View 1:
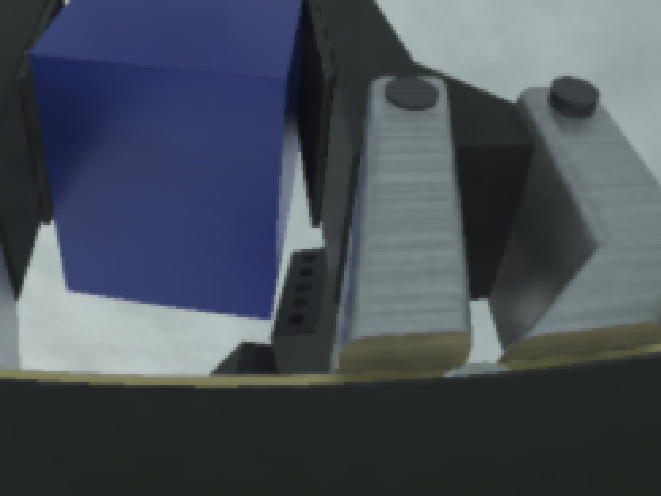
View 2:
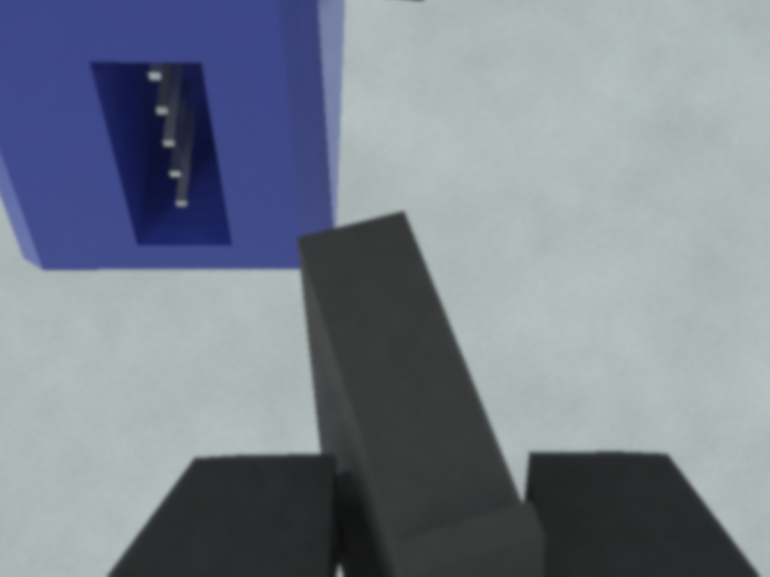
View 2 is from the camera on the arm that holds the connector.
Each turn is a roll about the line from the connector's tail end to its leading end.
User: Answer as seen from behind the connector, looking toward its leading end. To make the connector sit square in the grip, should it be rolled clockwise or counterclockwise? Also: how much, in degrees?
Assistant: clockwise, 2°
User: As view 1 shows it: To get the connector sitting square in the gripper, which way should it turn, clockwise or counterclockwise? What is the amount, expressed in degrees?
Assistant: counterclockwise, 2°
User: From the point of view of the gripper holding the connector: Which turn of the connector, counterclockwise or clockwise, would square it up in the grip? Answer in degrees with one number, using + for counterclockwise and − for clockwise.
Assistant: -2
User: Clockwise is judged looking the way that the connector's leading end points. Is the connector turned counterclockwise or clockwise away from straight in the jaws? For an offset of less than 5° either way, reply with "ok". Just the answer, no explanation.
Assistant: ok
